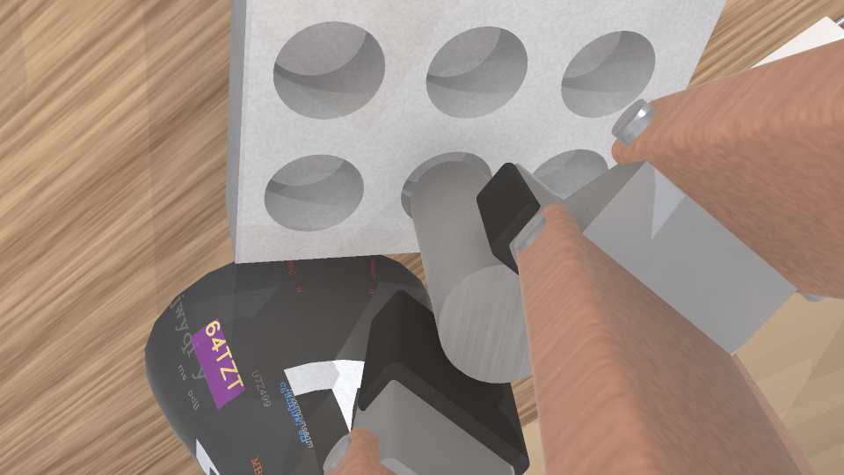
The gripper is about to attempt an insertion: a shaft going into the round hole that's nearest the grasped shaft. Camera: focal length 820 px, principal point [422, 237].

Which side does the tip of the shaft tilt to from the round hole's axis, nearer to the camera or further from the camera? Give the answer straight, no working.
Further
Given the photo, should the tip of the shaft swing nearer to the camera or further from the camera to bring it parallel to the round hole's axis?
Nearer
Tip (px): [453, 203]
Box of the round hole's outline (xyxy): [401, 151, 491, 225]
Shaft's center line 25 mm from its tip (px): [468, 240]
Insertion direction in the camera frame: [-0.27, -0.68, 0.68]
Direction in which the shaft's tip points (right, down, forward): [-0.08, -0.32, 0.94]
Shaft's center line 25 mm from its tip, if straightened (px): [491, 286]
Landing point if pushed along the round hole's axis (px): [447, 189]
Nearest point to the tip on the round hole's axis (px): [453, 203]
